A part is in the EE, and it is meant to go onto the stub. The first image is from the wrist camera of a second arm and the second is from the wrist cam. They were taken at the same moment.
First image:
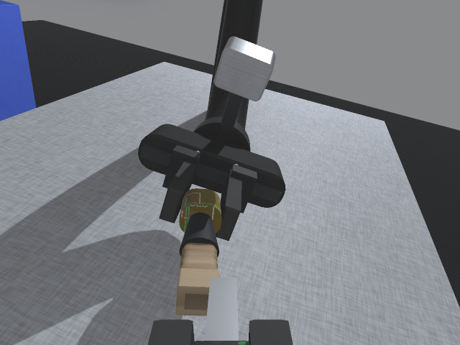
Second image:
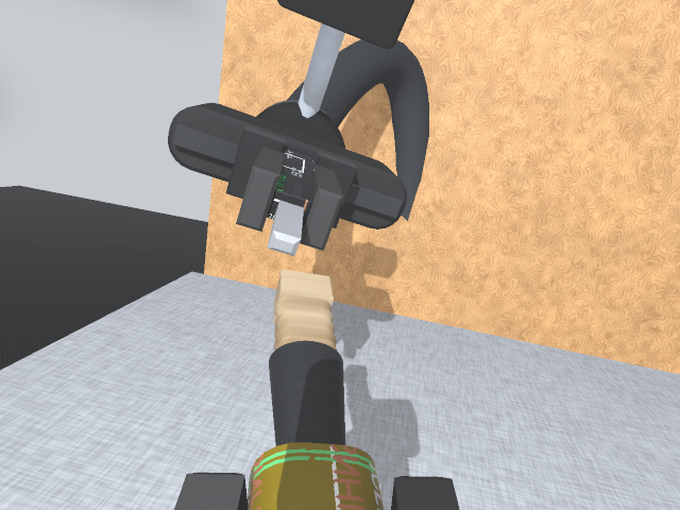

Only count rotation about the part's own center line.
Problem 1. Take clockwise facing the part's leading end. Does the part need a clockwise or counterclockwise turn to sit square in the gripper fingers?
Clockwise
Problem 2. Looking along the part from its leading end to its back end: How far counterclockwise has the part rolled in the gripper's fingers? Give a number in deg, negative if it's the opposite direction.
13
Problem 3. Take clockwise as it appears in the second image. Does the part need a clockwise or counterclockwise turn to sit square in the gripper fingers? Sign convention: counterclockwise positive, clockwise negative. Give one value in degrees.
13
